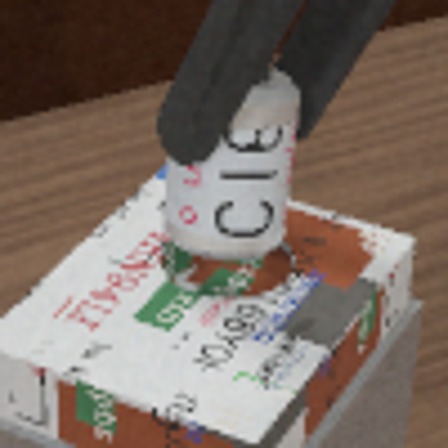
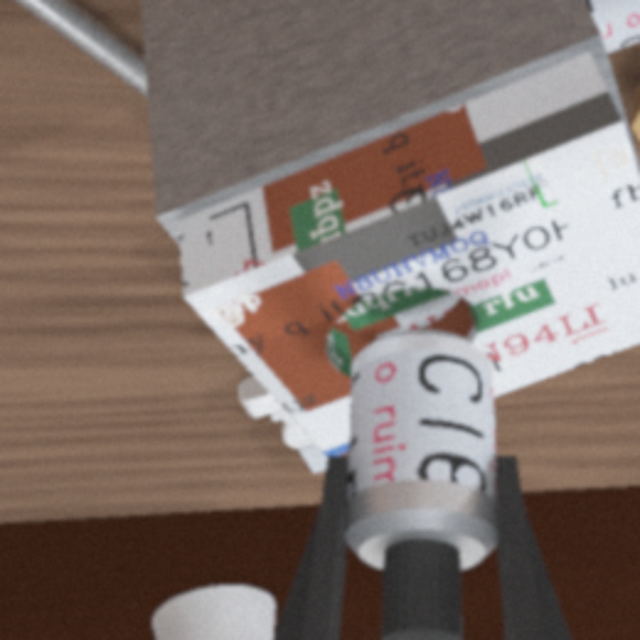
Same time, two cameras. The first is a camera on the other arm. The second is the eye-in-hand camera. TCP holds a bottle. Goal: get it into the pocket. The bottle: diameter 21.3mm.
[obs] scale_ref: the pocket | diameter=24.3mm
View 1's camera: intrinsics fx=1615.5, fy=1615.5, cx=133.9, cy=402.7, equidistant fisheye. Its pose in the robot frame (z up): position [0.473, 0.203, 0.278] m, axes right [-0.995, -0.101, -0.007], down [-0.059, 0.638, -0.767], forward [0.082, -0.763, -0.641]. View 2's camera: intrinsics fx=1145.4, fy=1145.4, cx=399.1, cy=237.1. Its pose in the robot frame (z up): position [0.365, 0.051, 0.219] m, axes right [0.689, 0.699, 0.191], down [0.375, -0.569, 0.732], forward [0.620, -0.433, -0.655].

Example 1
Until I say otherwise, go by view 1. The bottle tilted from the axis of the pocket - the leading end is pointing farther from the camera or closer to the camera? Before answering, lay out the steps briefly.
If it were straight, the bottle would be seen about 56° from end-on
It's seen about 68° from end-on
Its tail end leans 68 - 56 = 12° farther from the camera, so its leading end points closer to the camera
Answer: Closer
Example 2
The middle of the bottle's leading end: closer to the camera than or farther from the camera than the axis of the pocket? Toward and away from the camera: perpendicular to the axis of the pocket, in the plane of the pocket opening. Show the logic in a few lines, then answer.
View 1: leading end at x=221, y=241, pocket at x=227, y=258
View 2: leading end at x=421, y=358, pocket at x=403, y=337
Let g be the gap along the axis, d the offset away from view 1's camera, and s the offset to the right in view 1
s ≈ -1.1 mm
In view 1 it looks 3.1 mm out along the axis: 0.82 g + 0.57 d = 3.1
In view 2 it looks 2.0 mm across the axis (right is positive): -0.78 d - 0.62 s = 2.0
Solving: g = 5.0 mm, d = -1.7 mm
Answer: Closer
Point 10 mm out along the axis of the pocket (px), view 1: x=228, y=211
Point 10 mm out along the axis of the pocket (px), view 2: x=416, y=390
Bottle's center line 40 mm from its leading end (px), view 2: x=422, y=622
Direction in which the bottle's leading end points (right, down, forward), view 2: [0.01, -0.81, 0.58]
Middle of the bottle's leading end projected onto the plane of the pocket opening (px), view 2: x=415, y=334
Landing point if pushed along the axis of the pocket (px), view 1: x=220, y=263
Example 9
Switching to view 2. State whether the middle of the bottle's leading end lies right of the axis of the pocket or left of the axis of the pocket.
Right
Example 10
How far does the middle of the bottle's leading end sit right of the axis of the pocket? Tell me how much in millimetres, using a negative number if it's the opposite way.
2.0
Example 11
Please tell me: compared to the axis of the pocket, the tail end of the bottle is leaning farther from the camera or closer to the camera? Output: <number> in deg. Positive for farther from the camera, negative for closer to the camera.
4
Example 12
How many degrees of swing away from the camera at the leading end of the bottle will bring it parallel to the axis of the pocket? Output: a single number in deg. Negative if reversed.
4
